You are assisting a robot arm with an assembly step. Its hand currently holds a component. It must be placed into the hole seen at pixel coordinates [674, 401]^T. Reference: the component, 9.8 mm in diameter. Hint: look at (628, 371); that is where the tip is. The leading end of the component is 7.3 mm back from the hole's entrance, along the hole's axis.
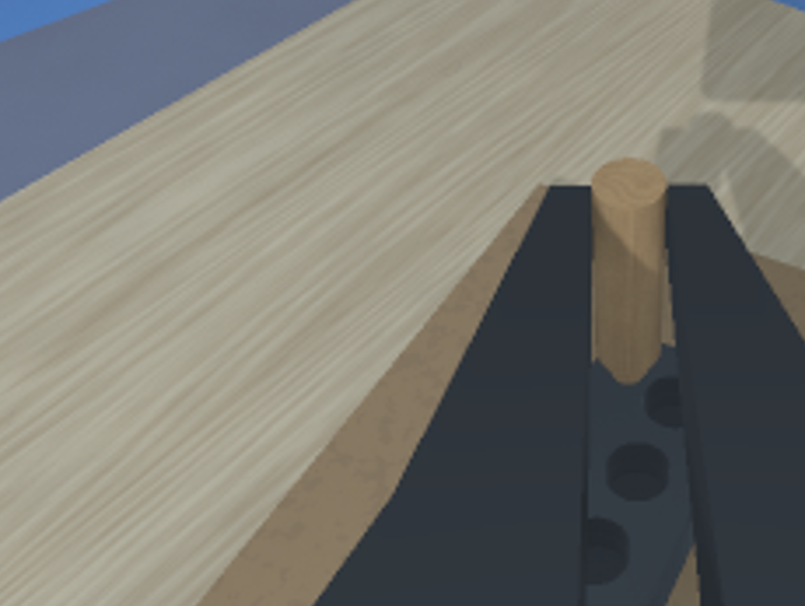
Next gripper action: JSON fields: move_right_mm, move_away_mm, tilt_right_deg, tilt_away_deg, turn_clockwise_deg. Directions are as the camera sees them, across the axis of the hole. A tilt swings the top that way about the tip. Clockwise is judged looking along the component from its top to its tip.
{"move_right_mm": 7.4, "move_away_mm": 0.1, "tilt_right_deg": 0, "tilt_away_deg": 0, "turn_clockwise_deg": 0}

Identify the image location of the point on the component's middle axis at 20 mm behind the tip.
(628, 283)

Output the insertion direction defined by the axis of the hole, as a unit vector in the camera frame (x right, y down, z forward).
[-0.01, 0.76, 0.65]

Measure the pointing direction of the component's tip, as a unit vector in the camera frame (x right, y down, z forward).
[-0.01, 0.76, 0.65]

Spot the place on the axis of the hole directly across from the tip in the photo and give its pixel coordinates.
(676, 372)

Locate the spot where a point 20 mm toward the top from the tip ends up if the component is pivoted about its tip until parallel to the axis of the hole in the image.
(628, 283)

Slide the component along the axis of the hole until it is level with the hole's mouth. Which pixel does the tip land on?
(628, 400)
